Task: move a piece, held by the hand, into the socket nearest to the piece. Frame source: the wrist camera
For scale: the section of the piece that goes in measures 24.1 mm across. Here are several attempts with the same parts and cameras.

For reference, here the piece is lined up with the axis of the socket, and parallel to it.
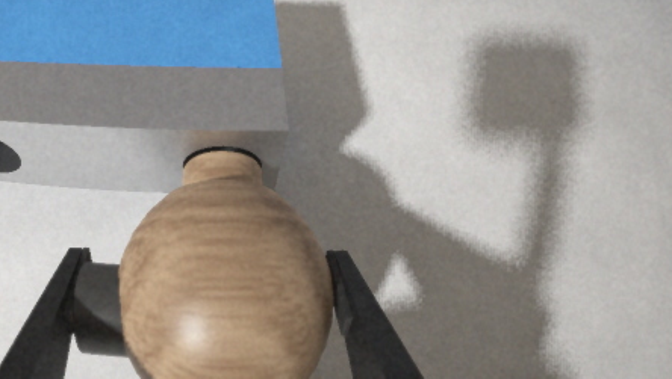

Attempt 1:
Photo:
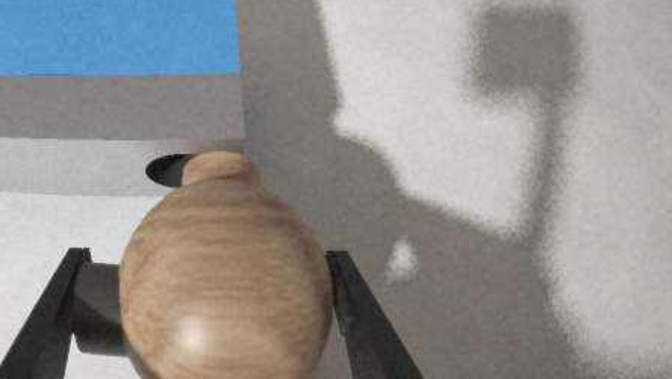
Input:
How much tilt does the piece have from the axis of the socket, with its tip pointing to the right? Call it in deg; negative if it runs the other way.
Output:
+2

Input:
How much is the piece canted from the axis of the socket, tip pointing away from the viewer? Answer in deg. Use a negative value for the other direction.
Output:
+2

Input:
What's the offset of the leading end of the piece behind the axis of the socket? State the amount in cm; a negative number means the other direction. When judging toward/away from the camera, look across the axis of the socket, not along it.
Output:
-0.2
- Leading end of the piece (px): (222, 170)

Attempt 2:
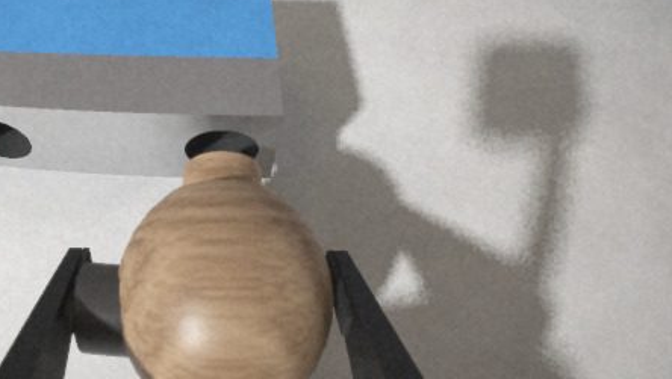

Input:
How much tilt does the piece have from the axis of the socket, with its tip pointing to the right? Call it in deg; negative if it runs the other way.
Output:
0

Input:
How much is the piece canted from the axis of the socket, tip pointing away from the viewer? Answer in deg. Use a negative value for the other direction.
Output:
0

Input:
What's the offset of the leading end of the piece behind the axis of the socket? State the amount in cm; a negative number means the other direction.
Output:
-0.5
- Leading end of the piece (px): (222, 170)

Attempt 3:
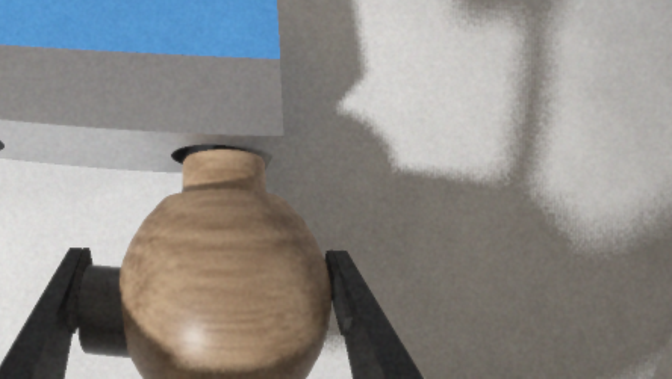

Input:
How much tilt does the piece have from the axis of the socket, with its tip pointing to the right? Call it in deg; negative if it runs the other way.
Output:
0

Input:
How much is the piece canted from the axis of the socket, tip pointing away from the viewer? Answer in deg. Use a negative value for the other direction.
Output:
-1

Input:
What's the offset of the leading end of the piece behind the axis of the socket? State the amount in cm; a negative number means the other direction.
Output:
-0.2
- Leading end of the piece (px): (223, 161)

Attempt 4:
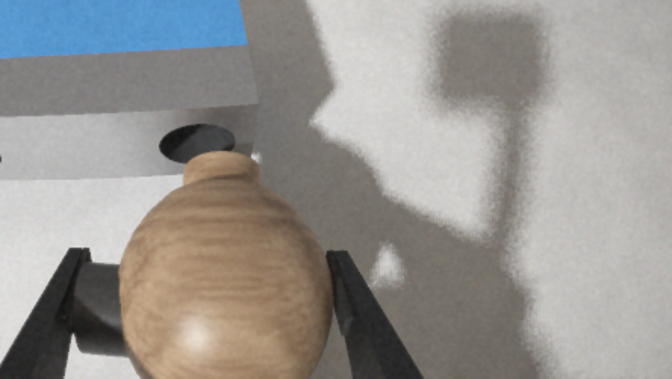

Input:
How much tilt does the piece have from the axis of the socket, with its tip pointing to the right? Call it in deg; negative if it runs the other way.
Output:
+6

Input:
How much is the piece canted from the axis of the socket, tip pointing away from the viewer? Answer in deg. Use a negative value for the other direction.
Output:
+1

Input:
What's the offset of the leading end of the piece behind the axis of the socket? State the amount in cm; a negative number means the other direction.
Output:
+0.1
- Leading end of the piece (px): (222, 170)

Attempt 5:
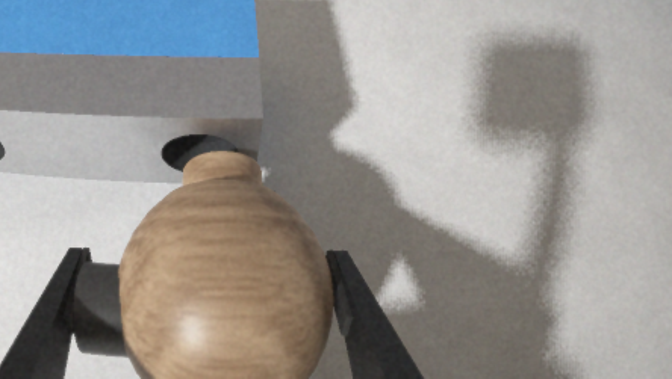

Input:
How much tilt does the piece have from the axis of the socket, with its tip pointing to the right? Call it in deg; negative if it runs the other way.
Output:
0

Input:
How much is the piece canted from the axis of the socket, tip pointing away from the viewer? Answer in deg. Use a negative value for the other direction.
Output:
0

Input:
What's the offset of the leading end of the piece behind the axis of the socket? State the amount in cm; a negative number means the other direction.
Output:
+0.1
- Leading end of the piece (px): (222, 170)

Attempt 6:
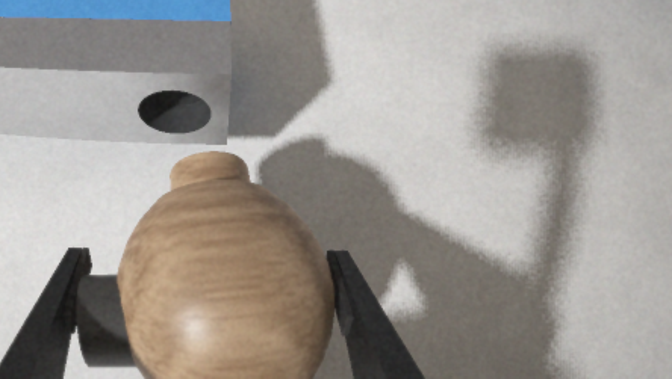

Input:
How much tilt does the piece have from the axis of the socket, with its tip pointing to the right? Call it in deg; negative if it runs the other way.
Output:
-6

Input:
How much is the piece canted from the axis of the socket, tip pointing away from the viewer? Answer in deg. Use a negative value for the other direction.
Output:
0

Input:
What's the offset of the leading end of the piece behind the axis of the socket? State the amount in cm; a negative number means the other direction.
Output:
+0.1
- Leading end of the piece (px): (208, 170)

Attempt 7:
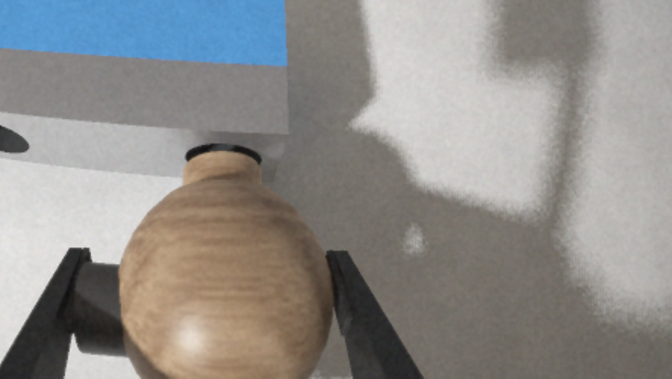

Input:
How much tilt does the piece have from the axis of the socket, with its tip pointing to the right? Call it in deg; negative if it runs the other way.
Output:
-3

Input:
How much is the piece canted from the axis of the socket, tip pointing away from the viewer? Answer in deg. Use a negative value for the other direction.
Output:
+8

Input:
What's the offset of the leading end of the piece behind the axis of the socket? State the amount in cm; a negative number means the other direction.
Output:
-0.3
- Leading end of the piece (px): (222, 170)
